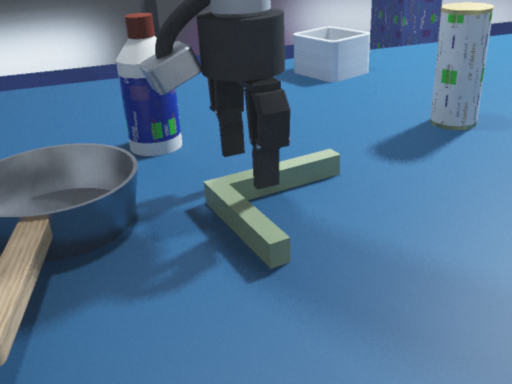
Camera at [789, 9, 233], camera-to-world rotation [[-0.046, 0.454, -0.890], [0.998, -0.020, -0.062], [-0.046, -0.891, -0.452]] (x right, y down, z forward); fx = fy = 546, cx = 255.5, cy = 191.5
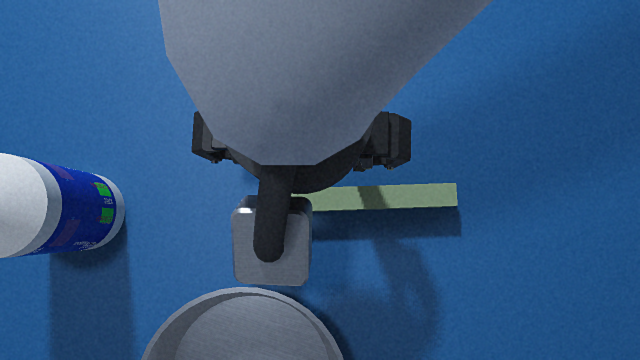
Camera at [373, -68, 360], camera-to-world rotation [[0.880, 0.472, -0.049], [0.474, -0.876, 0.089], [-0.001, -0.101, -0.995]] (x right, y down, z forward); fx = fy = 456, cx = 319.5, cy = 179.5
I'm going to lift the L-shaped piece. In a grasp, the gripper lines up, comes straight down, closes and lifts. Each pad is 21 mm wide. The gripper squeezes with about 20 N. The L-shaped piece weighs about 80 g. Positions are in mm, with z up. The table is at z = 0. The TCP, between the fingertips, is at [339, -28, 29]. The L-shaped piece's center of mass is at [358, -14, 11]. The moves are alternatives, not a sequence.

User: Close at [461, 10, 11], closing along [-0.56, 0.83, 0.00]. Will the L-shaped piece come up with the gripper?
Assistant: No.

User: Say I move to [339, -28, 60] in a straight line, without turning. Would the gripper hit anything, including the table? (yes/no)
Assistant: no

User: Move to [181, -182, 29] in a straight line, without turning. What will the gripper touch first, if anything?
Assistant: The bottle

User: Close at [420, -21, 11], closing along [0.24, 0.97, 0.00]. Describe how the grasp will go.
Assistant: It's held firmly, and lifts cleanly.

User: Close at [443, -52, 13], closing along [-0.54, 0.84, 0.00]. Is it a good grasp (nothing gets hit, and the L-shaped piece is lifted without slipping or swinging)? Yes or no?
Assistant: No

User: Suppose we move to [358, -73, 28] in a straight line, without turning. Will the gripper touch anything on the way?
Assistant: No

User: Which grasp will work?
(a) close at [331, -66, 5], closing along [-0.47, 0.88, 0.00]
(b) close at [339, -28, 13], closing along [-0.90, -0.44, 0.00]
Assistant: (b)

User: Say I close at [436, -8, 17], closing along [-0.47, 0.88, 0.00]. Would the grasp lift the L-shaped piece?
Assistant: Yes

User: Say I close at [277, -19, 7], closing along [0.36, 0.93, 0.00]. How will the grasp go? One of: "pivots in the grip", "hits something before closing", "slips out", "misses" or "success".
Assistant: hits something before closing
